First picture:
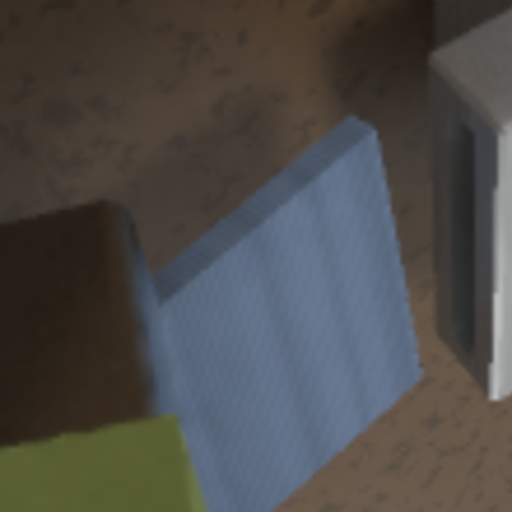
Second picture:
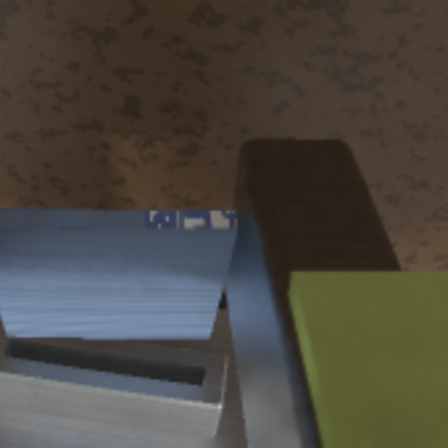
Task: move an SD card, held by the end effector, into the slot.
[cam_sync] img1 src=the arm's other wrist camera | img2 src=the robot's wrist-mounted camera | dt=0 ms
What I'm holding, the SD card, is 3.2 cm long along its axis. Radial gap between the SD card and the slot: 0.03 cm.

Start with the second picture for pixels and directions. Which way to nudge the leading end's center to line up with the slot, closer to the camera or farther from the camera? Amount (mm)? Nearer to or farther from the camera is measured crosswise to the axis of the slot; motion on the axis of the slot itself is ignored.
2.1 mm closer

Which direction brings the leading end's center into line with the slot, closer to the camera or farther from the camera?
Closer

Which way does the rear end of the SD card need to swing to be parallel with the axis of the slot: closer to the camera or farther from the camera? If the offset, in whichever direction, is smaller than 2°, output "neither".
Farther

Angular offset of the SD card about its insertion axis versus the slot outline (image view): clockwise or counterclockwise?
counterclockwise

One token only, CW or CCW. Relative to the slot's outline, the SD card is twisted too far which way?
CCW

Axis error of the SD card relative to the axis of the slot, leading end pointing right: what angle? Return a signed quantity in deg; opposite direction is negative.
+1
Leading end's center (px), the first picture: (391, 253)
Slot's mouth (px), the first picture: (463, 244)
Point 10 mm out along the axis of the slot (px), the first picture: (333, 319)
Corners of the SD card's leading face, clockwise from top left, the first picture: (352, 112), (377, 126), (424, 375), (402, 361)
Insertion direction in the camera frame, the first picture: [0.89, -0.45, 0.12]
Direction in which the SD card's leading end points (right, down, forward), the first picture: [0.78, -0.56, 0.28]
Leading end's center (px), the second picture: (108, 330)
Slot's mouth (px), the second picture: (104, 362)
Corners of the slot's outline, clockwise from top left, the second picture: (8, 338), (205, 367), (203, 386), (3, 356)
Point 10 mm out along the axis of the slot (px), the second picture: (105, 320)
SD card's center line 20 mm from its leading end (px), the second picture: (106, 268)
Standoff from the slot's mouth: 4.2 mm
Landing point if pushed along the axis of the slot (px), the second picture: (108, 347)
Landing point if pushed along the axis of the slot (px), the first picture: (444, 222)

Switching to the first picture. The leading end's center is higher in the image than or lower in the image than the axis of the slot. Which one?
Higher

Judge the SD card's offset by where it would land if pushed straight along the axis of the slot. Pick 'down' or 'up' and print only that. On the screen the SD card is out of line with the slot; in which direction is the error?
up
